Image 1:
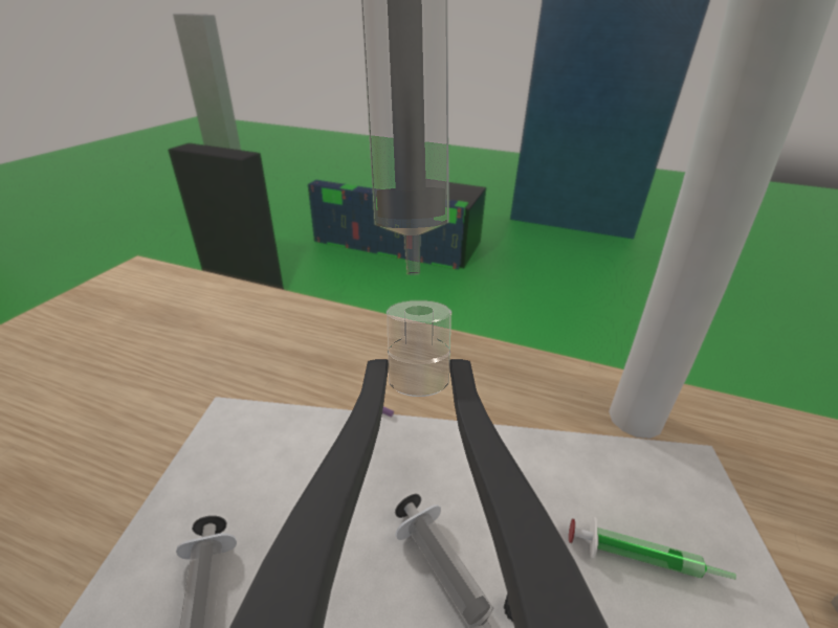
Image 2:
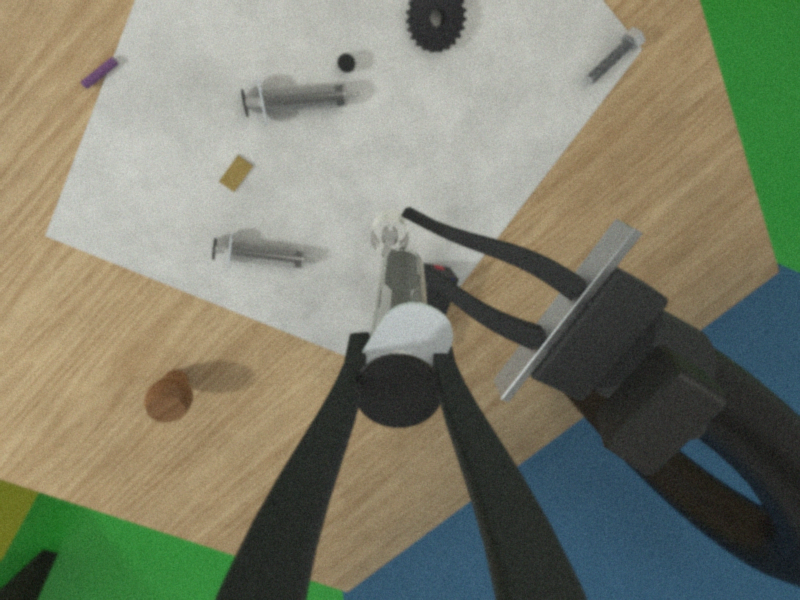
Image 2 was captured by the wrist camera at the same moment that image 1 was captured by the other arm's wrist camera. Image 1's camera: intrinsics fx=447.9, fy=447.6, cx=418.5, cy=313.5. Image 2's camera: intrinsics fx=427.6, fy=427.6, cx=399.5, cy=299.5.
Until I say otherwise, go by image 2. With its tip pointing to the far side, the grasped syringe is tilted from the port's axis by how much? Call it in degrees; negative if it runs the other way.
-1
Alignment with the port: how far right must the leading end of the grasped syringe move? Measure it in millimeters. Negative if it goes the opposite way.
-6
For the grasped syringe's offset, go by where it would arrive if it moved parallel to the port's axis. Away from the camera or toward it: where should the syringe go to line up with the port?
Toward it
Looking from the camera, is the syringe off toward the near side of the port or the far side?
Far side
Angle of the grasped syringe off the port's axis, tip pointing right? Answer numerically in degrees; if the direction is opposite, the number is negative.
1
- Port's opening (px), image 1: (419, 310)
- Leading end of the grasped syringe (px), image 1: (413, 273)
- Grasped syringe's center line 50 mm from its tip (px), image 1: (406, 60)
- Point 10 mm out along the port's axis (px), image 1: (419, 277)
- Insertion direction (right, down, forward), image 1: [0.00, 0.94, 0.34]
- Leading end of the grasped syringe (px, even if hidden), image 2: (402, 256)
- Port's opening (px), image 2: (389, 238)
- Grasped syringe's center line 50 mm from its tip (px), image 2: (400, 304)
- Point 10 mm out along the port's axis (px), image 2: (389, 244)
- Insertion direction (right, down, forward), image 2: [0.00, -0.42, 0.91]
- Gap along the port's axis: 13 mm
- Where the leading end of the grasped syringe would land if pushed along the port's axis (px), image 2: (402, 248)
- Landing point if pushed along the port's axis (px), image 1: (413, 319)
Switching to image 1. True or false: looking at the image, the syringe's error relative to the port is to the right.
False
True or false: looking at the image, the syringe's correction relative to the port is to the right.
True
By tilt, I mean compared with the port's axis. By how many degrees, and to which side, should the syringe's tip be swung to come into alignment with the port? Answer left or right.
2 degrees, left
